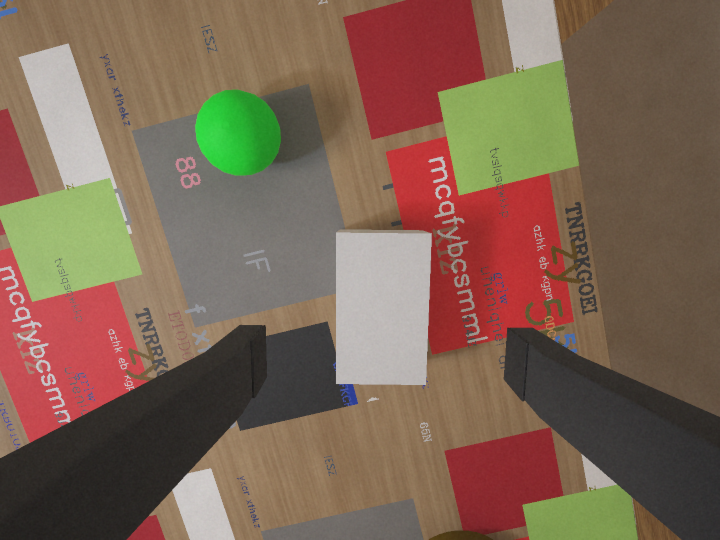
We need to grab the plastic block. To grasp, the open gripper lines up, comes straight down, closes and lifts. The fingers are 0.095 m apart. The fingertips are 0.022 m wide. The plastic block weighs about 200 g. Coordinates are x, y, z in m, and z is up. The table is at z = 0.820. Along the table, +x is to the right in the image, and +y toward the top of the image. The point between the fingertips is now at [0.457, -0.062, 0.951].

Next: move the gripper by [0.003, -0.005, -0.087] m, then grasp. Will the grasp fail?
Yes.

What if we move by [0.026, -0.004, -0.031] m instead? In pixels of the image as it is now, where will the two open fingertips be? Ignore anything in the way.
[336, 336] and [536, 338]

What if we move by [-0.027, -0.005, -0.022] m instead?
[220, 344] and [428, 347]

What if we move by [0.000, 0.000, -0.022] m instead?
[278, 334] and [487, 336]

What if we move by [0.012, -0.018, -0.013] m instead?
[302, 379] and [520, 381]

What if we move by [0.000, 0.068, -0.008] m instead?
[265, 179] and [507, 181]

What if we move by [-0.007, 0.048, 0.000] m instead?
[244, 230] and [495, 232]

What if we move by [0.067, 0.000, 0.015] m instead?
[442, 366] and [707, 369]

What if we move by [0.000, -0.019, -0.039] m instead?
[286, 358] and [475, 360]
